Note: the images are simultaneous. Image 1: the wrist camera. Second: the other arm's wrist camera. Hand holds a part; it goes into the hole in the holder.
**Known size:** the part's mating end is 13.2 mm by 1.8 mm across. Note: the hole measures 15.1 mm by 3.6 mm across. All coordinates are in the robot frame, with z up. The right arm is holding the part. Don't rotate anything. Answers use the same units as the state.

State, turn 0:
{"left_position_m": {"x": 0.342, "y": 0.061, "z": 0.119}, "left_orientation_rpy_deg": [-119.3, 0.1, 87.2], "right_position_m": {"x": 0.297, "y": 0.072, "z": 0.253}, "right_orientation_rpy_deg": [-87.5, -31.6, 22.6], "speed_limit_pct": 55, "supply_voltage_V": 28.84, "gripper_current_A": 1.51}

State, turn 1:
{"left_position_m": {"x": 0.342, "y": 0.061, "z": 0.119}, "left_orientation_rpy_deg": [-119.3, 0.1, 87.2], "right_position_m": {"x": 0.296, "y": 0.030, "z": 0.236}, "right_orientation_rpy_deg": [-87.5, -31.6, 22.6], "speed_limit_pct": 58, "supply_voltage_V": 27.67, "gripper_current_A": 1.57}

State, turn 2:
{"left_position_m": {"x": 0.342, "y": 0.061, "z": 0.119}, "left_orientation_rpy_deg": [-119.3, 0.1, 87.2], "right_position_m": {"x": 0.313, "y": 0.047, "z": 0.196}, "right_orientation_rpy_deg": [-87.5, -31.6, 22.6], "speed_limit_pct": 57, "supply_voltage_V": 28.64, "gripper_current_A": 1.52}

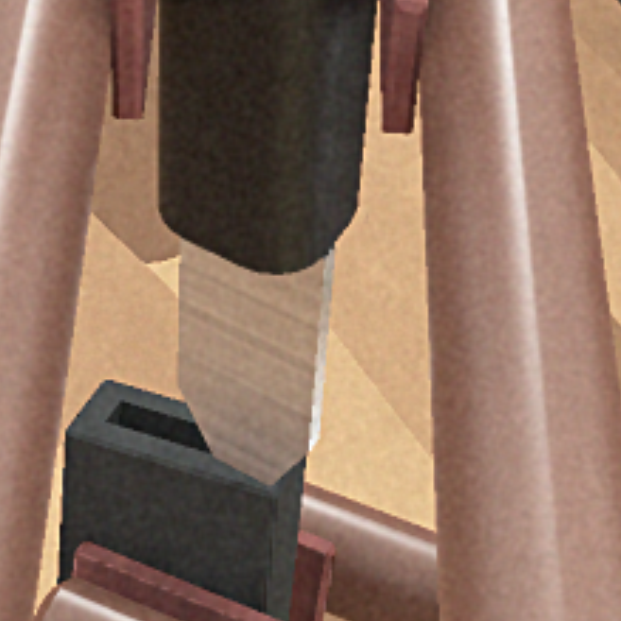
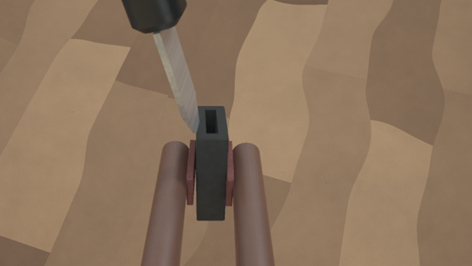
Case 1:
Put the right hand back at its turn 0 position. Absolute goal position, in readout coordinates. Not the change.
{"x": 0.297, "y": 0.072, "z": 0.253}
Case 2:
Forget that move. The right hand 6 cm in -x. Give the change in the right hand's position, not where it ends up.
{"x": -0.060, "y": 0.000, "z": 0.000}
